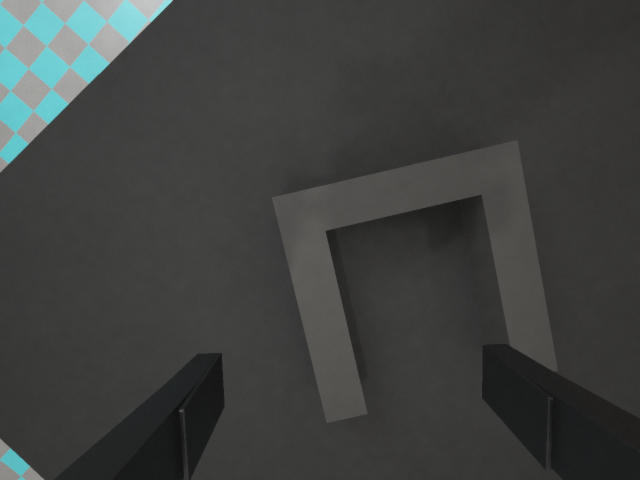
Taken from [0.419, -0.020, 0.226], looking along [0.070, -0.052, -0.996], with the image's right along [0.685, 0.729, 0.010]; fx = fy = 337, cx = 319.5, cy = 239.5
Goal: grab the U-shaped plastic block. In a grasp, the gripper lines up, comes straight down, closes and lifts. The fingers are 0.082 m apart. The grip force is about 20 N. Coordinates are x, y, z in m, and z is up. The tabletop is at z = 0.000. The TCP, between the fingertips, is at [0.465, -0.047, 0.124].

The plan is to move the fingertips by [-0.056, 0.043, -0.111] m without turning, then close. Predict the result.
A finger hits the U-shaped plastic block on the way in.

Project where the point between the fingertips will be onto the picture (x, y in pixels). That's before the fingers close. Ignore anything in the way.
[323, 181]

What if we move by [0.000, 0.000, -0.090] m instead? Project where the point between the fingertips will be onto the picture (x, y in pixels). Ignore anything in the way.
[336, 300]

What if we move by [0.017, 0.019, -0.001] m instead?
[431, 371]

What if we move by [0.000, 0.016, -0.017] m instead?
[379, 324]

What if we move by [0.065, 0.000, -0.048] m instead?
[435, 422]

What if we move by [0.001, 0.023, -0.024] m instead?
[392, 307]

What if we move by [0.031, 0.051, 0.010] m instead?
[559, 351]

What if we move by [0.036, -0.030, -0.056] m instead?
[345, 412]
